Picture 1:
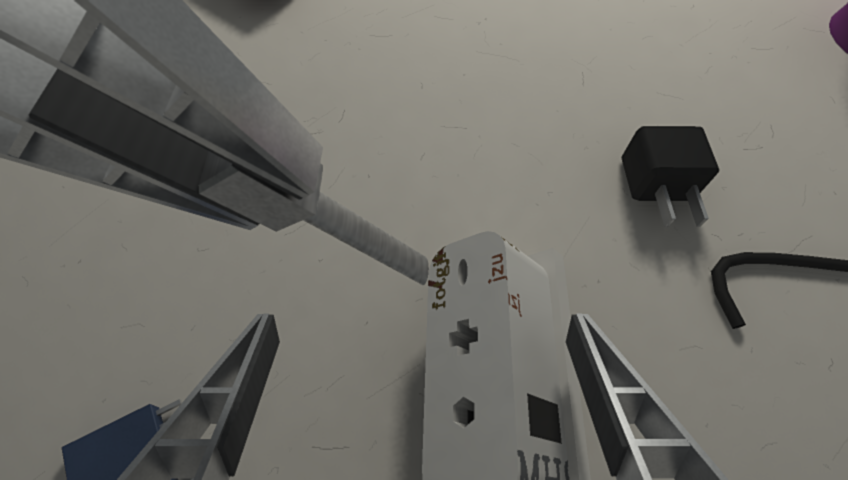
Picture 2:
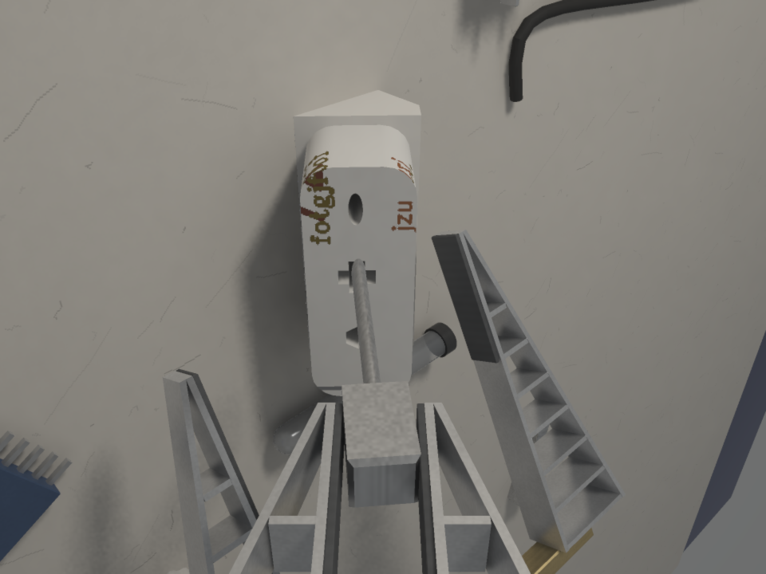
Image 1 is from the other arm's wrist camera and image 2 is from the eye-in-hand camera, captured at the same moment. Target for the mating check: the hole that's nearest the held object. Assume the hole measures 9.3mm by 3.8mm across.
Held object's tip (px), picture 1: [424, 271]
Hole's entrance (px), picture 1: [462, 272]
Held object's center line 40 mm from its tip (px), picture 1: [318, 209]
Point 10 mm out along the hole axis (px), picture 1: [443, 260]
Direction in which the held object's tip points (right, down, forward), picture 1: [0.60, 0.40, 0.70]
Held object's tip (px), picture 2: [358, 273]
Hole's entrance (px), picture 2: [355, 209]
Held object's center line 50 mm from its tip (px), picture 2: [377, 423]
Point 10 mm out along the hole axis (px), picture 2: [355, 228]
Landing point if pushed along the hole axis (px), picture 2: [358, 233]
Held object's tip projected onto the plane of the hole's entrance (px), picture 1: [464, 292]
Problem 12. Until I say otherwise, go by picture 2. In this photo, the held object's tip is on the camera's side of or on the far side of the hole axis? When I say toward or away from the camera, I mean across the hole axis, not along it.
Far side
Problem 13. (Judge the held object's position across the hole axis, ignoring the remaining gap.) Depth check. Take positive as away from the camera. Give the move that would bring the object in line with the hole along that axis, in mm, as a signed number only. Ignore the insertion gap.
-7.2
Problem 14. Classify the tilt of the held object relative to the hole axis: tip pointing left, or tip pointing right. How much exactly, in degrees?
Left, 3.6°
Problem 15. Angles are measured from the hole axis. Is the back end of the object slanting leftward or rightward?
It slants rightward.
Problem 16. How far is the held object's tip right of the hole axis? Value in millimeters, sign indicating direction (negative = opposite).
0.6
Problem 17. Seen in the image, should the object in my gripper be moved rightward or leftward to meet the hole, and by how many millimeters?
Leftward, 0.6 mm
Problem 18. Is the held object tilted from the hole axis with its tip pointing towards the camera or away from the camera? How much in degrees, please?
Towards, 1.5°
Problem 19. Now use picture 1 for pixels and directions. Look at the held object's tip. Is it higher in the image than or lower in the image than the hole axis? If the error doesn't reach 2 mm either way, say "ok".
Lower
